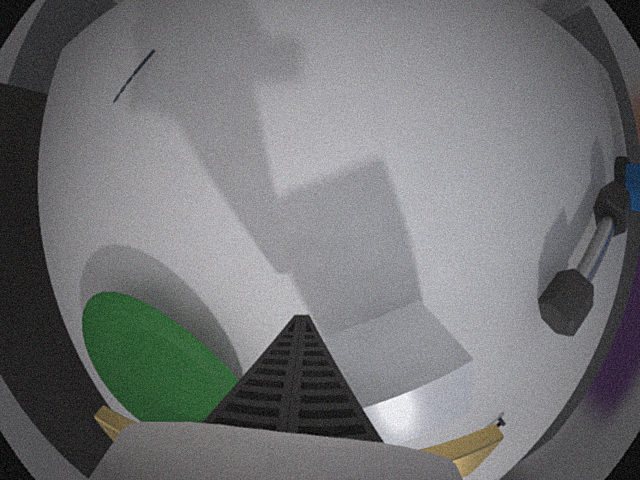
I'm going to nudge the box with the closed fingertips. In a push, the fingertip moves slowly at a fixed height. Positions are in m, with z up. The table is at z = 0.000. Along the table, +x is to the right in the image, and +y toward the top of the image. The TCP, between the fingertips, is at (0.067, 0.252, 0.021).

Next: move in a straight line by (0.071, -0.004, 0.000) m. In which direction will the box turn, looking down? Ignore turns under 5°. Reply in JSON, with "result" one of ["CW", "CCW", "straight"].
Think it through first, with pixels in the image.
The push goes from (302, 323) to (426, 323).
In the image, it goes mostly right.
The center of mass is at (394, 376). Projected to the push's height, it's at (389, 364).
The push's line passes above the center of mass.
Pushing right, above the center of mass, turns it clockwise.
Answer: {"result": "CW"}

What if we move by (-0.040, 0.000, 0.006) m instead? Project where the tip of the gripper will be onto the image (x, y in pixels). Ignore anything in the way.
(226, 325)
